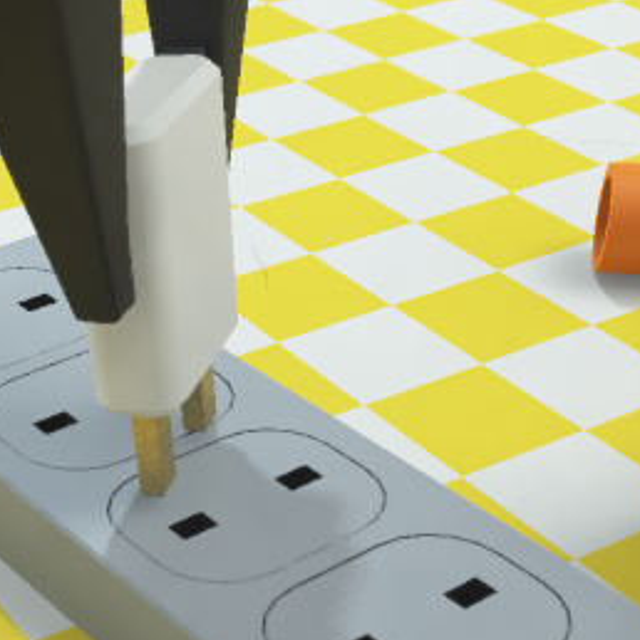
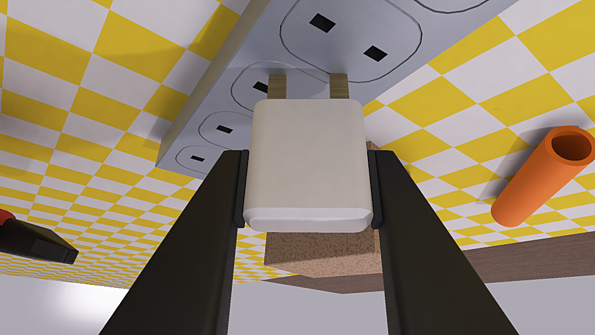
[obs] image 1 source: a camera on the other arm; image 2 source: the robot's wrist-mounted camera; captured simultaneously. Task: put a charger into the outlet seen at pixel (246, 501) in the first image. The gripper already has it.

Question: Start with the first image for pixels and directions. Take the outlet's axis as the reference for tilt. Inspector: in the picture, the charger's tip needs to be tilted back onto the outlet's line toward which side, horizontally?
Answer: Left
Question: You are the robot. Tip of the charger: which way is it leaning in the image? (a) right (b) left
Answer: a
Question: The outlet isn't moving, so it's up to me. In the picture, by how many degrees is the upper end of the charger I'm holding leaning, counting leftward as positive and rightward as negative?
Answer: 5.4°
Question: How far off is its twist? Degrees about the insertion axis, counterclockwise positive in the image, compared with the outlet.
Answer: +34.4
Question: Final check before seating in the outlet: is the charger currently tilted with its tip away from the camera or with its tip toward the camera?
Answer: It is tilted with its tip 4.2° toward the camera.
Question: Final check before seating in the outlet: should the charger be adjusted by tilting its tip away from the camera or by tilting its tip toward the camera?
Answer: It should be adjusted by tilting its tip 4.2° away from the camera.
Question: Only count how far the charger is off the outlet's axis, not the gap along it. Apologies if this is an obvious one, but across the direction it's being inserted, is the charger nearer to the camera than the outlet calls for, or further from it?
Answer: further
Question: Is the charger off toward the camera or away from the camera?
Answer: away from the camera
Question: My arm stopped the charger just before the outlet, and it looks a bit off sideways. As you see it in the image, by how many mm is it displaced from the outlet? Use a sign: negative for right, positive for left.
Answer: +11 mm
